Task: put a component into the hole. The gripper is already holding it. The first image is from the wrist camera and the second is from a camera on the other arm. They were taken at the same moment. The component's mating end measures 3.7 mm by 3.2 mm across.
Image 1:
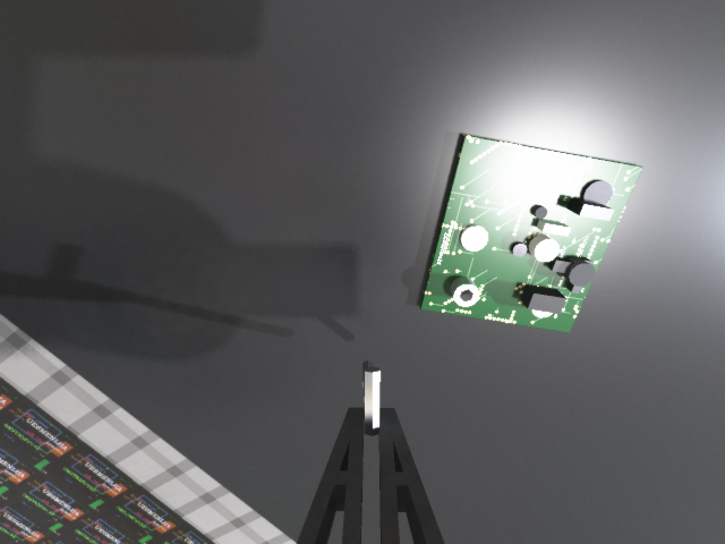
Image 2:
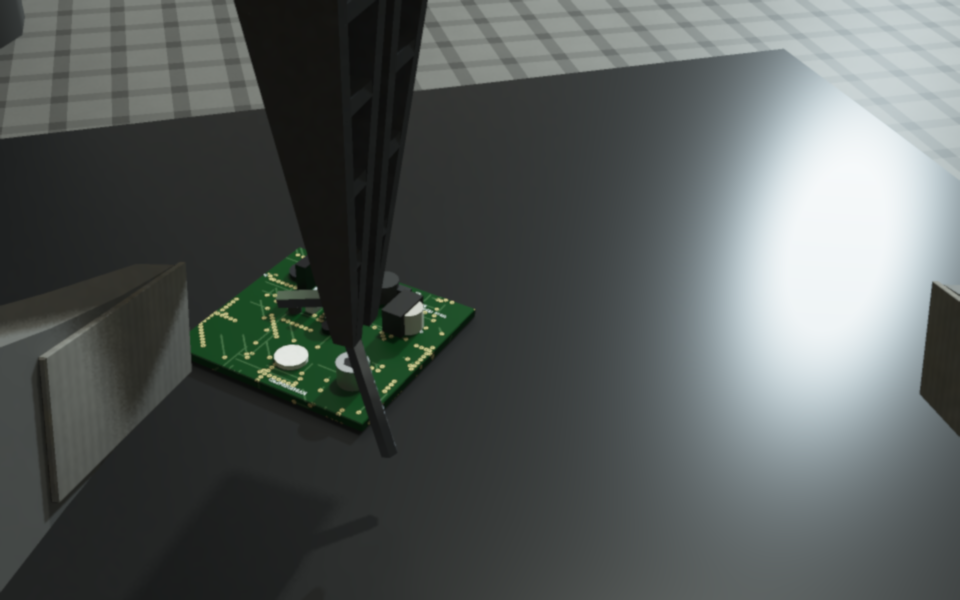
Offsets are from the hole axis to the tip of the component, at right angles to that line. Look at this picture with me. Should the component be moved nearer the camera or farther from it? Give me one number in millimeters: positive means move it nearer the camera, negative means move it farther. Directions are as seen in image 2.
-36 mm
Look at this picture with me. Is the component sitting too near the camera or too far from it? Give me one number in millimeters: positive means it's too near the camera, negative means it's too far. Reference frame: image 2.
+36 mm
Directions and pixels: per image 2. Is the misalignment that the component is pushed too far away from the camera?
No
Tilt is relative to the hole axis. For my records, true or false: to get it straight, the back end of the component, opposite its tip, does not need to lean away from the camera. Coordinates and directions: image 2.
True
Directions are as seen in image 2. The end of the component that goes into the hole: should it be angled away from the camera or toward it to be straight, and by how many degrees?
Away from the camera, 9°
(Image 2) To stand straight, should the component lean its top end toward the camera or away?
toward
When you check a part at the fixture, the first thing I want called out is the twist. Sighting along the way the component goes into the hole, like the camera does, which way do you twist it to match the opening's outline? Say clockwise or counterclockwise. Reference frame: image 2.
clockwise
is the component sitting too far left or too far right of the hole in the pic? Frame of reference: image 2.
too far right
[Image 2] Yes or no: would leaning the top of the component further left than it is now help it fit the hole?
no
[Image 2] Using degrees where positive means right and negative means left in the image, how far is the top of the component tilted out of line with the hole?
-14°
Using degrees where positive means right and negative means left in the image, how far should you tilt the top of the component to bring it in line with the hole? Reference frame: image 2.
14°
